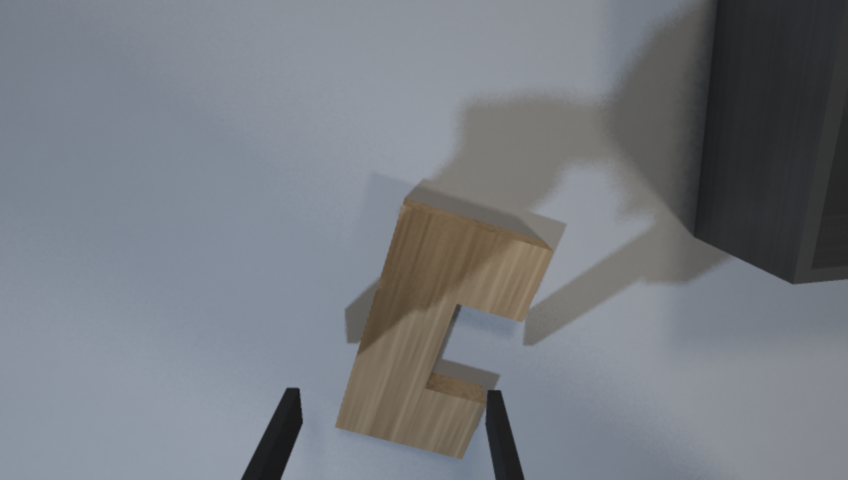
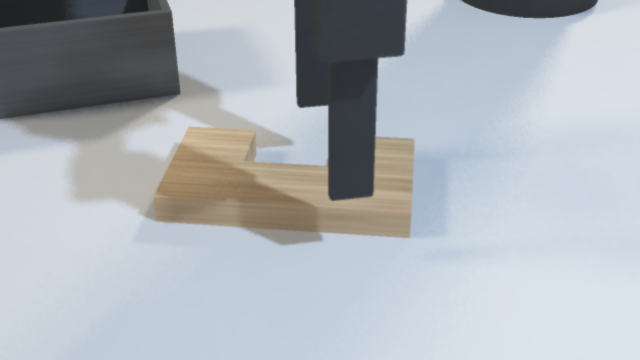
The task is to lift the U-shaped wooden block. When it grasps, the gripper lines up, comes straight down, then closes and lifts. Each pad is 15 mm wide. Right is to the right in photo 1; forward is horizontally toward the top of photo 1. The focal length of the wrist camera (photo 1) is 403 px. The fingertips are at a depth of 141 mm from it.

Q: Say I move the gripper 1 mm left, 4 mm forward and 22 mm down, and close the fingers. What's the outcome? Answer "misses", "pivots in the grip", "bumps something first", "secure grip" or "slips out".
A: secure grip

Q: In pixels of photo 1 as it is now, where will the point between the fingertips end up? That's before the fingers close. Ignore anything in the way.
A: (395, 357)

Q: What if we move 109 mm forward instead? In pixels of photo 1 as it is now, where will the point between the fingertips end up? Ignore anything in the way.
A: (384, 67)

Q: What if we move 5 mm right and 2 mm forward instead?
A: (408, 399)

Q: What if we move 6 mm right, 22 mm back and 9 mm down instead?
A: (411, 434)
